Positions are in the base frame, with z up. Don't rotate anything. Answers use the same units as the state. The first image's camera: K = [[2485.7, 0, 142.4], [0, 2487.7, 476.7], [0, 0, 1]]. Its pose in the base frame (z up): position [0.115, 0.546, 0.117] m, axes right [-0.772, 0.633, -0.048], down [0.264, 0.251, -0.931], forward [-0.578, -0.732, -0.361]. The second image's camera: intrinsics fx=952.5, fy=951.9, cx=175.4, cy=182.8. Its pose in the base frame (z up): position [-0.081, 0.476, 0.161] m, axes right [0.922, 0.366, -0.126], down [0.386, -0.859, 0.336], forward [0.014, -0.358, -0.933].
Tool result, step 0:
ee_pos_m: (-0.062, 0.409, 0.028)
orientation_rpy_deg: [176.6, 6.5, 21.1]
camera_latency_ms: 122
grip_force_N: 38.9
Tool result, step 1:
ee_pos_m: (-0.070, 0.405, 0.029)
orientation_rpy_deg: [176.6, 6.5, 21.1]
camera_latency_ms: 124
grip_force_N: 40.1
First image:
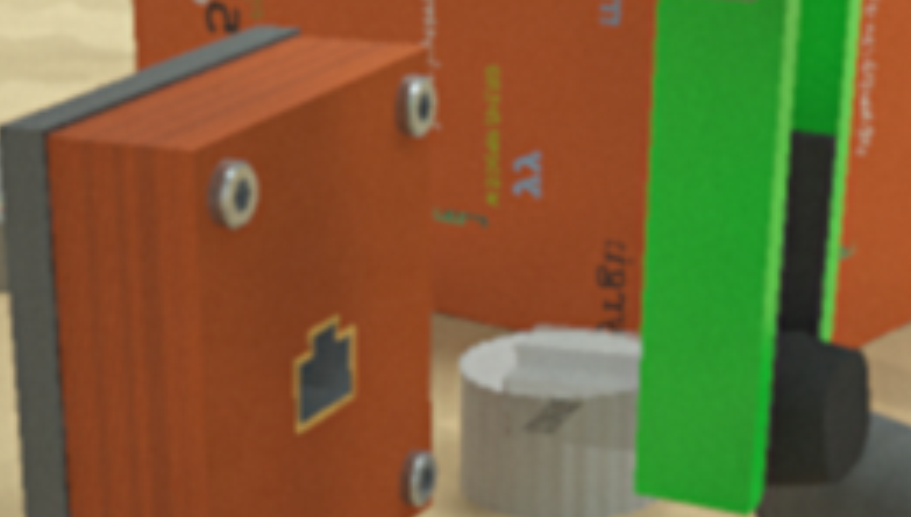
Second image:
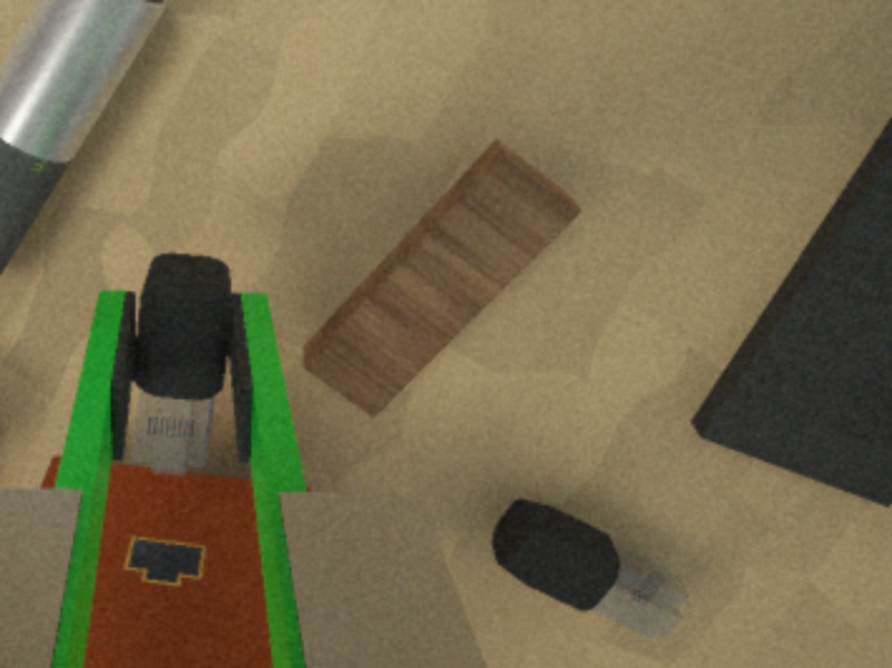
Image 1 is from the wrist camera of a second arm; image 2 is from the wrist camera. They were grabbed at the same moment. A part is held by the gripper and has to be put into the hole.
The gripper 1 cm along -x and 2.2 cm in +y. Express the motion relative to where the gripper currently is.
(-0.010, 0.022, 0.000)

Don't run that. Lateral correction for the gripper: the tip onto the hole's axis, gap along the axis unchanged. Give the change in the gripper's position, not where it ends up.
(0.000, 0.000, -0.003)

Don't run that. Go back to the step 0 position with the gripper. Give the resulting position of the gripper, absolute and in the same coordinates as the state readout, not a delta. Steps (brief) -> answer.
Now at (-0.070, 0.405, 0.029)
Move by (0.008, 0.004, -0.001)
x: -0.070 + 0.008 = -0.062
y: 0.405 + 0.004 = 0.409
z: 0.029 - 0.001 = 0.028
=> (-0.062, 0.409, 0.028)
